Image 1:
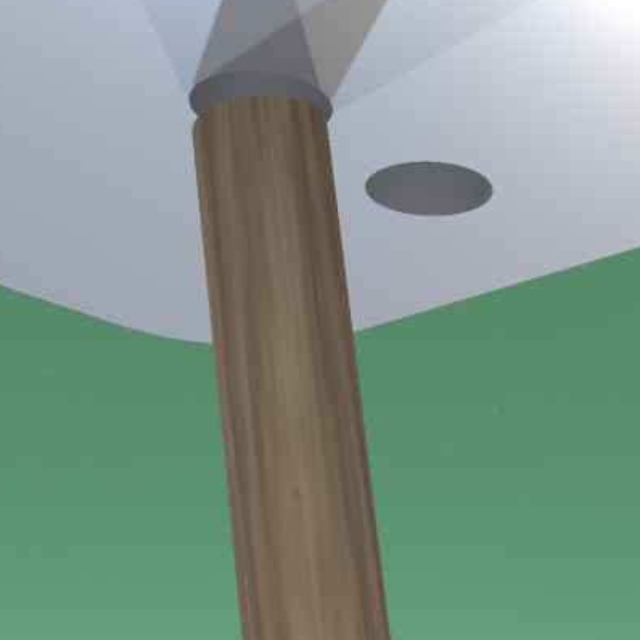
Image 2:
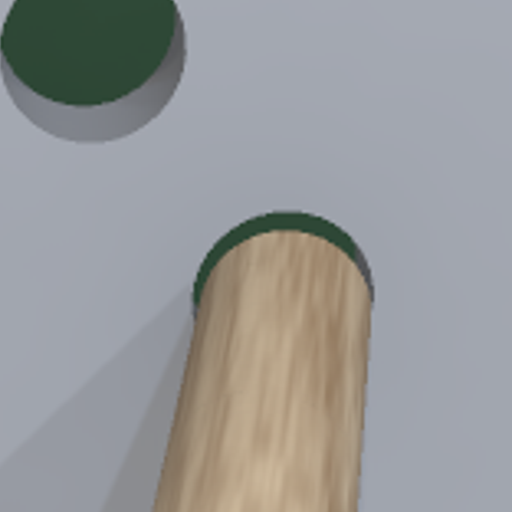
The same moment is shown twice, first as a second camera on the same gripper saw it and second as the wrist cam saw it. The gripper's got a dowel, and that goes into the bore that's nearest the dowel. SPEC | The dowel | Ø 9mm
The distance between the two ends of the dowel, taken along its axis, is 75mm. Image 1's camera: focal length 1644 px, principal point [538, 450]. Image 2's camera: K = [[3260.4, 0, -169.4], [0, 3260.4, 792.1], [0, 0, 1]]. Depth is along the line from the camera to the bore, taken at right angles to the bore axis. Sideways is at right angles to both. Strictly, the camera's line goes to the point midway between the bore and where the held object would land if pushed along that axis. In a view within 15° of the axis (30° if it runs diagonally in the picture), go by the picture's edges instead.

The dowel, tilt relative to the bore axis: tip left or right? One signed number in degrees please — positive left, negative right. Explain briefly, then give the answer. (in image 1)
Tip at [259, 128]
30 mm back along its center line: [308, 560]
If it were straight, that would be at [236, 565]
The difference has a component of 70.9 px right
At about 16.25 px/mm, that's 70.9 / 16.25 = 4.4 mm
Its rear end leans asin(4.4 / 30) = 8° that way, so its tip points left
=> +8

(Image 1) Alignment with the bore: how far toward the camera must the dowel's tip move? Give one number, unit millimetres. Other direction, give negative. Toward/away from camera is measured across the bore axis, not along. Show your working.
Image 1: tip at [259, 128], bore at [261, 106]
Image 2: tip at [285, 314], bore at [282, 299]
Let g be the gap along the axis, d the offset away from image 1's camera, and s the offset to the right in image 1
s ≈ 0.0 mm
In image 1 it looks 1.5 mm out along the axis: 0.89 g + 0.46 d = 1.5
In image 2 it looks 0.8 mm out along the axis: 0.33 g - 0.81 d - 0.49 s = 0.8
Solving: g = 1.8 mm, d = -0.2 mm
=> -0.2
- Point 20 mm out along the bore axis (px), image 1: [246, 386]
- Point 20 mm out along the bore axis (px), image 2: [325, 429]
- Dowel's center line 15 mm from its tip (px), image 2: [271, 407]
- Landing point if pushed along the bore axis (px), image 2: [281, 303]
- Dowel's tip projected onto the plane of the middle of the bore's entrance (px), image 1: [261, 104]

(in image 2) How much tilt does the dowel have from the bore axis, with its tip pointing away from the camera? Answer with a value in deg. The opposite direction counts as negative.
+3

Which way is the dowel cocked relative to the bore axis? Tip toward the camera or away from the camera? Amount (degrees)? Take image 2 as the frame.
Away, 3°
